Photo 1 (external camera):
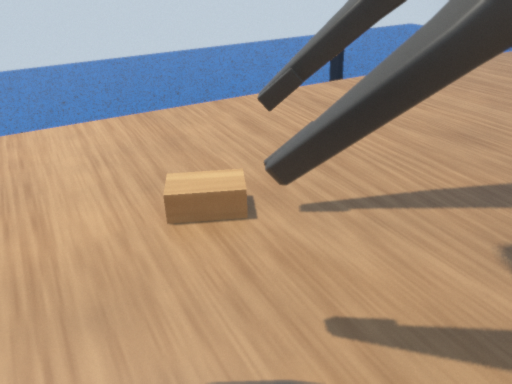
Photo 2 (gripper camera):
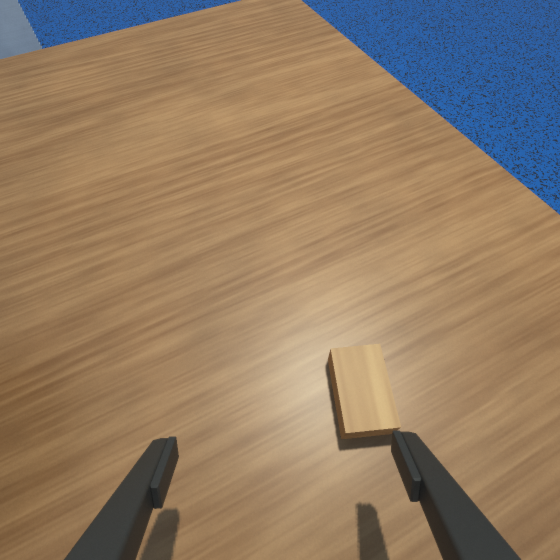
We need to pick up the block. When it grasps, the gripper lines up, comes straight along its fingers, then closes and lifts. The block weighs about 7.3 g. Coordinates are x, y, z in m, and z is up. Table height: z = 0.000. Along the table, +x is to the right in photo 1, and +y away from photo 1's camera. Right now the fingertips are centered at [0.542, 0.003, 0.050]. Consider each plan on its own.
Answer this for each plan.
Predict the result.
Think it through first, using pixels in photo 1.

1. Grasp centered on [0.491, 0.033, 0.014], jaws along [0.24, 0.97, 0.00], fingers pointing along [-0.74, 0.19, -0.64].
Open fingertips: [117, 223] and [181, 158]
Their height above the table: 0.014 m
Way in: clear.
The fingers overlap it by 0.005 m from their tips.
They meet a corner or a slope.
That's too steep for friction to hold.
Answer: It slips out of the fingers as they lift.

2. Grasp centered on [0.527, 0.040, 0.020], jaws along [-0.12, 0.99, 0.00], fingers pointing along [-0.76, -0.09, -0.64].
Open fingertips: [227, 140] and [239, 199]
Their height above the table: 0.020 m
Way in: clear.
Between the pads: nothing. They close 0.004 m to the side of it.
Answer: The fingers miss it, and close on air.

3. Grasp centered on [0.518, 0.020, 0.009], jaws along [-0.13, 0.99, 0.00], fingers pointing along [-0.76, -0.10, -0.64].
Open fingertips: [209, 176] and [216, 251]
Their height above the table: 0.009 m
Way in: clear.
The fingers overlap it by 0.013 m from their tips.
Width at the pads: 0.022 m
Once gripped, the pads press on it head-on.
Weight: about 7.3 g
Center of mass: [206, 195]
The pads can hold that.
Answer: It's held firmly, and lifts cleanly.

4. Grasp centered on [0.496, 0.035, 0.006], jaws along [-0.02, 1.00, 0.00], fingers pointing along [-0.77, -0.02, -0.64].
Open fingertips: [177, 170] and [156, 239]
Their height above the table: 0.006 m
Way in: clear.
The fingers overlap it by 0.018 m from their tips.
Width at the pads: 0.023 m
Once gripped, the pads press on it head-on.
Weight: about 7.3 g
Center of mass: [206, 195]
The pads can hold that.
Answer: It's held firmly, and lifts cleanly.

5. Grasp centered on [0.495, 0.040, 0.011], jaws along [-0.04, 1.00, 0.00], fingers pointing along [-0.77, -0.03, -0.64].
Open fingertips: [174, 159] and [155, 223]
Their height above the table: 0.011 m
Way in: clear.
The fingers overlap it by 0.011 m from their tips.
Width at the pads: 0.023 m
Once gripped, the pads press on it head-on.
Weight: about 7.3 g
Center of mass: [206, 195]
The pads can hold that.
Answer: It's held firmly, and lifts cleanly.
